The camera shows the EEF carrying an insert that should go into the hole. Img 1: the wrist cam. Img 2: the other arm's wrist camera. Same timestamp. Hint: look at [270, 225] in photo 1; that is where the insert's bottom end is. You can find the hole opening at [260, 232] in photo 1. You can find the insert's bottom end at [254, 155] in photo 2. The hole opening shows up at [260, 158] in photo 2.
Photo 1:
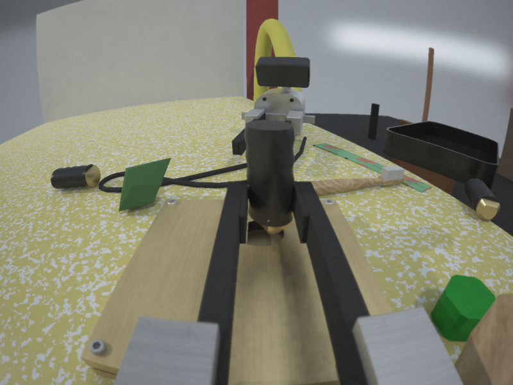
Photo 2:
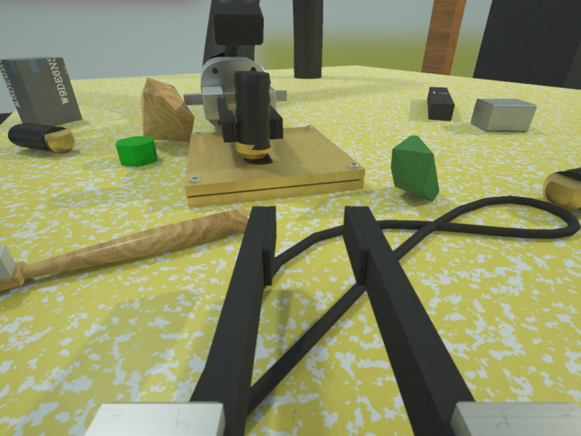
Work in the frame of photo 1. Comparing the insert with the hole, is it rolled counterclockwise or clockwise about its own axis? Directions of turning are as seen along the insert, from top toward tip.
Counterclockwise
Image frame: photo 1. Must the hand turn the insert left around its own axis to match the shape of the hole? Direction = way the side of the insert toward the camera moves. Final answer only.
Yes
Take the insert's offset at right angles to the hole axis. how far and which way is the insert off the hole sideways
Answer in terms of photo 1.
4.5 mm right
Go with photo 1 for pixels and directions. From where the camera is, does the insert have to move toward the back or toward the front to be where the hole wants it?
front
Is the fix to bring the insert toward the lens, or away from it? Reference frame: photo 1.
Toward the lens, 1.9 mm.
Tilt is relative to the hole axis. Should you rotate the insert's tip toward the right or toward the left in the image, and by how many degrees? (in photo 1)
Toward the left, 2°
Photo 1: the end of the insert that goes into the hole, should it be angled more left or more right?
left
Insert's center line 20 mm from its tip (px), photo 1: [269, 188]
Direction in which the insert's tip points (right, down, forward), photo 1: [0.03, 0.90, 0.44]
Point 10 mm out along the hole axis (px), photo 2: [260, 143]
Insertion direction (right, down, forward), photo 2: [0.00, 0.87, 0.50]
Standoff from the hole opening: 3.1 mm
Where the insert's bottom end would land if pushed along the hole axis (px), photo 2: [254, 160]
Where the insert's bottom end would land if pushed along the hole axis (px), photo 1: [270, 230]
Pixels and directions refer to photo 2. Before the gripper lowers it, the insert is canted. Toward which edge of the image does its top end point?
Right
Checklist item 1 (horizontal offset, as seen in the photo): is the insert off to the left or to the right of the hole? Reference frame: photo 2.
Left
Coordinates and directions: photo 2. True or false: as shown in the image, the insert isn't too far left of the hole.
False
